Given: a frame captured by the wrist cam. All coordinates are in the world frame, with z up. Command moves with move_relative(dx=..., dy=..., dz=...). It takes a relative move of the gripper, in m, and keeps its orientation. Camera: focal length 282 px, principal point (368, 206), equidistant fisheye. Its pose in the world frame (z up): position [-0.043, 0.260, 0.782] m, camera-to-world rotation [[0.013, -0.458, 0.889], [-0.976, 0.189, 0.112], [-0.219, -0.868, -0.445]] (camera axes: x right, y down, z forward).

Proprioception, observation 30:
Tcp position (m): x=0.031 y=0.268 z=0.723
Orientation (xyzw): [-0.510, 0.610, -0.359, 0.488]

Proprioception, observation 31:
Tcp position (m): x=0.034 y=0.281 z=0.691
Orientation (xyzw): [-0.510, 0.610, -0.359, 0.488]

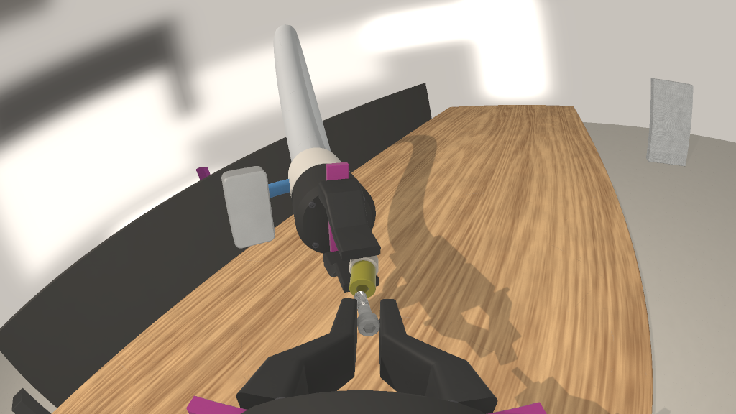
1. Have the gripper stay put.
move_relative(dx=0.000, dy=0.000, dz=0.000)
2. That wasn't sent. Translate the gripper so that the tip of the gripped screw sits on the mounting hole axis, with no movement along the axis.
move_relative(dx=0.000, dy=0.000, dz=-0.003)
